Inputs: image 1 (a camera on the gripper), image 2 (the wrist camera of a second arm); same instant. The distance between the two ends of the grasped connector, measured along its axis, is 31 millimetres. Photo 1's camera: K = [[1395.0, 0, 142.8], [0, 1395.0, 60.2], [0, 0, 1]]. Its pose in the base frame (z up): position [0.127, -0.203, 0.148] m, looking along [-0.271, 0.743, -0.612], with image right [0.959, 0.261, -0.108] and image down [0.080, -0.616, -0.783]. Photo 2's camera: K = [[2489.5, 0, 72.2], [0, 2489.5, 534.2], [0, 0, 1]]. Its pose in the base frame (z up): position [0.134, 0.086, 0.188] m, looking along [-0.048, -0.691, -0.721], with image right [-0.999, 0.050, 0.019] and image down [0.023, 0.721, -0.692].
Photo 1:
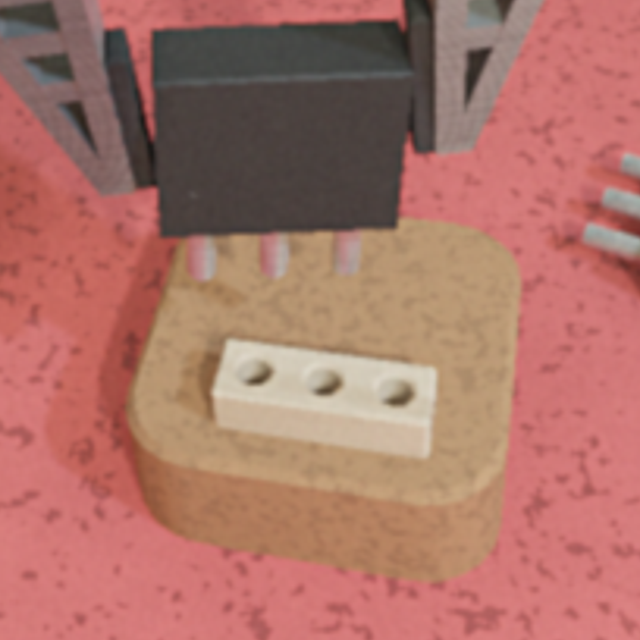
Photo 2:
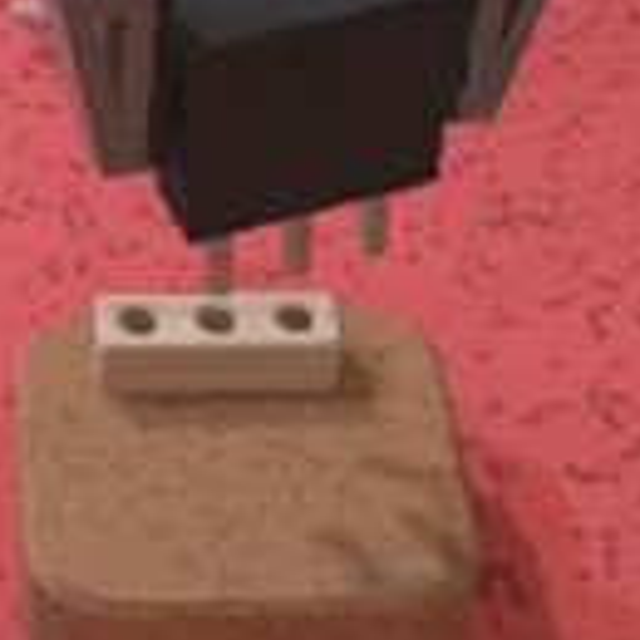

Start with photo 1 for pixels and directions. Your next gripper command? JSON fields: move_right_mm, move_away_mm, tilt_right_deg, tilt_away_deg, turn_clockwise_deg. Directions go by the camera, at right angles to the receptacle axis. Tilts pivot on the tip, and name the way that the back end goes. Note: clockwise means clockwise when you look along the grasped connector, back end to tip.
{"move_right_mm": 4.8, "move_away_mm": -6.8, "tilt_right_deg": -4, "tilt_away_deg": 1, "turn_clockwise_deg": 16}
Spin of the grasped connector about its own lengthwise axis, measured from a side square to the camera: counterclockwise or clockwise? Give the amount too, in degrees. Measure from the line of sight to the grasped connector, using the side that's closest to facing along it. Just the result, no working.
Counterclockwise, 6°
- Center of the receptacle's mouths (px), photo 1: (323, 379)
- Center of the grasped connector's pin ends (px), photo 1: (273, 267)
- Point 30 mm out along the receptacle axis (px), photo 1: (314, 184)
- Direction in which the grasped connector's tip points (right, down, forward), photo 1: [0.04, 0.78, 0.63]
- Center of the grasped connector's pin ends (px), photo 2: (295, 267)
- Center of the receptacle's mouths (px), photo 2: (218, 318)
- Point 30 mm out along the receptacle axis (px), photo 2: (238, 72)
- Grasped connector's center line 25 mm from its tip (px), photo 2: (299, 51)
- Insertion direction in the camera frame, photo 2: [-0.02, 0.69, 0.72]
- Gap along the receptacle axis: 11.3 mm
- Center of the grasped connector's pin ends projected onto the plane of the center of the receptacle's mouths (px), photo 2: (285, 354)
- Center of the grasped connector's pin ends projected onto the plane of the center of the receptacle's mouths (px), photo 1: (278, 334)
